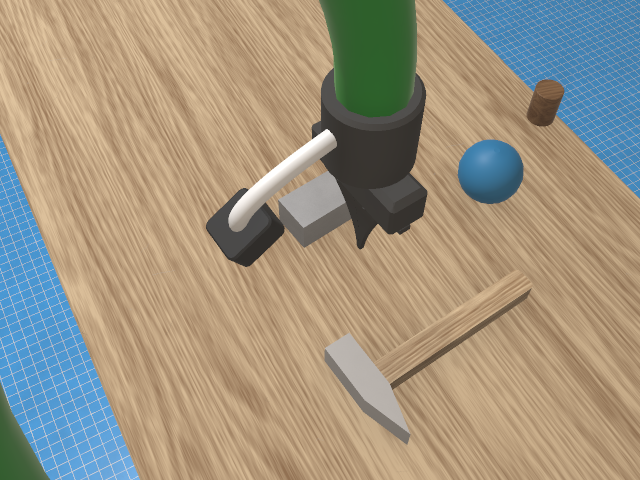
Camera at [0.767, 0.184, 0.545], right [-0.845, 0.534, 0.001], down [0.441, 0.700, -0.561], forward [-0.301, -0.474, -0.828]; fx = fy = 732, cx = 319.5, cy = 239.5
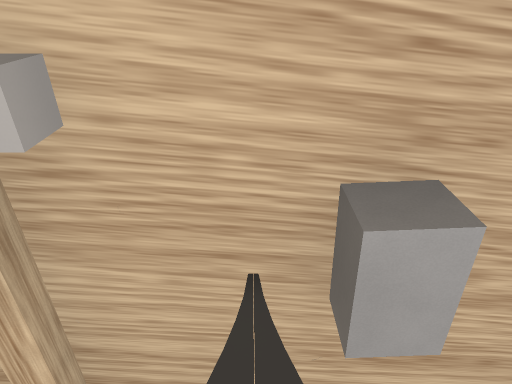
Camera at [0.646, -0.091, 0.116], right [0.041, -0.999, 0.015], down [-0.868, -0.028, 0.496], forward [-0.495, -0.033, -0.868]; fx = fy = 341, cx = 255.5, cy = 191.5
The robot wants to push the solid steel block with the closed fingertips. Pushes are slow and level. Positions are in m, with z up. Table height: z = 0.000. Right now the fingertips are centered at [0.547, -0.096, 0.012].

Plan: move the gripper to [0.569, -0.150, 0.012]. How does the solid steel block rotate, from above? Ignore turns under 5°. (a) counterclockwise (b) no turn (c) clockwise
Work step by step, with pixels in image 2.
The push goes from [253, 276] to [397, 235].
In image 2, it goes mostly right.
The center of mass is at [391, 270]. Projected to the push's height, it's at [387, 264].
The push's line passes above the center of mass.
Pushing right, above the center of mass, turns it clockwise.
Answer: c
